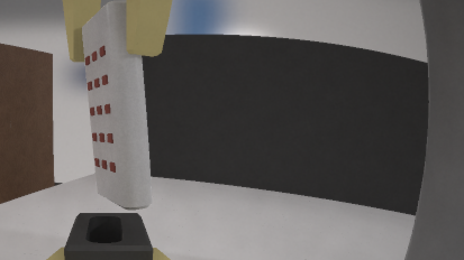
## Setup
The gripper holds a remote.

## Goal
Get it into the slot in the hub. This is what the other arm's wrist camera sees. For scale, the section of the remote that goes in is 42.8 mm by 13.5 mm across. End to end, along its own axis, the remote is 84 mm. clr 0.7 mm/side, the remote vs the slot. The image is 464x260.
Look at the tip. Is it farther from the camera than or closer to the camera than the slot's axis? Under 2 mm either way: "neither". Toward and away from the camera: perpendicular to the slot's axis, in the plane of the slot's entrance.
Farther

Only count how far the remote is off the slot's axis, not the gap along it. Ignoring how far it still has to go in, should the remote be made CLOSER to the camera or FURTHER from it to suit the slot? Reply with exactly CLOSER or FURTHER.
CLOSER

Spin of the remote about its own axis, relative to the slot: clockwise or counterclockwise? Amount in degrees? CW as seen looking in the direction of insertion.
19° counterclockwise

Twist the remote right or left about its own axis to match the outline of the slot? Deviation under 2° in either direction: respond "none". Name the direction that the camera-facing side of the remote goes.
Left

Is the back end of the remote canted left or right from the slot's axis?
Left

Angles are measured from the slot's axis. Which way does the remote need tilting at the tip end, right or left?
Left

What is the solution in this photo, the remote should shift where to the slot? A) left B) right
A

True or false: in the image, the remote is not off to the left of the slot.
True

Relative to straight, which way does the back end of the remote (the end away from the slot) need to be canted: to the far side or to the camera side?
Far side

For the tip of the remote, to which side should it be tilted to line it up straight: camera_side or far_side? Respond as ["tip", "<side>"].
["tip", "camera_side"]

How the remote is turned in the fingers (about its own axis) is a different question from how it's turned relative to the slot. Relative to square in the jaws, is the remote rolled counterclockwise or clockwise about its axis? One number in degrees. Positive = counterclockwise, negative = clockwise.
-13

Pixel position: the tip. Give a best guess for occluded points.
[122, 199]

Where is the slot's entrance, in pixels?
[104, 227]

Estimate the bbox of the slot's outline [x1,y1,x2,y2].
[85, 216, 123, 243]

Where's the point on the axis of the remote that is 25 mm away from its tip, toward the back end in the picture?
[118, 145]

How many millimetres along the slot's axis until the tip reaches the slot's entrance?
11 mm

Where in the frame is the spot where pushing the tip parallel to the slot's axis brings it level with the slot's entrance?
[122, 222]

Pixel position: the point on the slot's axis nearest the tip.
[104, 203]

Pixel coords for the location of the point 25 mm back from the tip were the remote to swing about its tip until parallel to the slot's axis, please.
[123, 144]
